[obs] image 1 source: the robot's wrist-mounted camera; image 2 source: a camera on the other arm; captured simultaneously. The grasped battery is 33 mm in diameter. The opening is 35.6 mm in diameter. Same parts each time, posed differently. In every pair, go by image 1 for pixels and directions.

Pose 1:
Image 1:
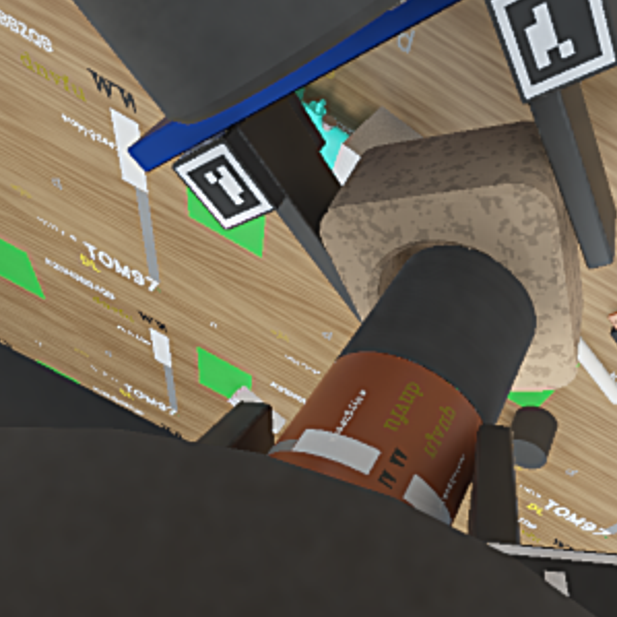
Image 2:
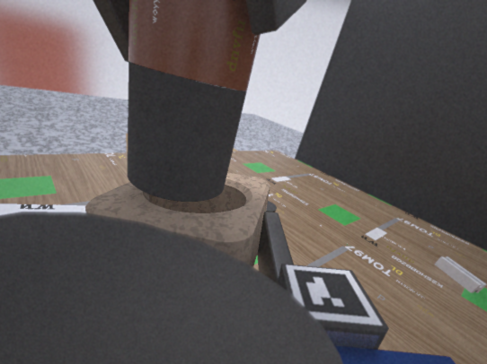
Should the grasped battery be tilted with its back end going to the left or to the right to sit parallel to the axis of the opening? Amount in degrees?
10 degrees right

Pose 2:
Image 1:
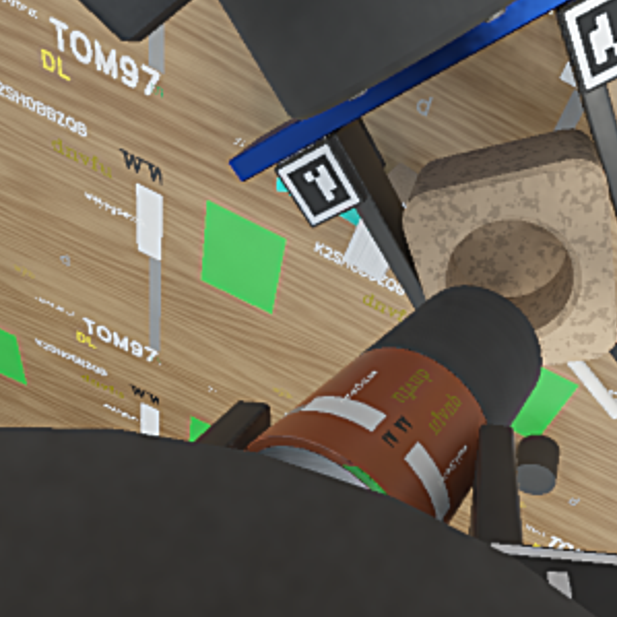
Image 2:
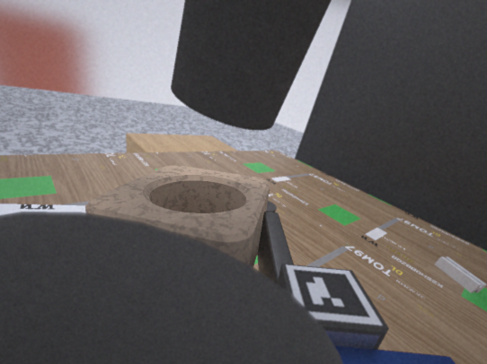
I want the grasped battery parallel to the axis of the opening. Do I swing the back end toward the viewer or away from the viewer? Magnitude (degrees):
6 degrees away
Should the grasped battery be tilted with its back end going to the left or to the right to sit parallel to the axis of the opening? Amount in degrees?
20 degrees right
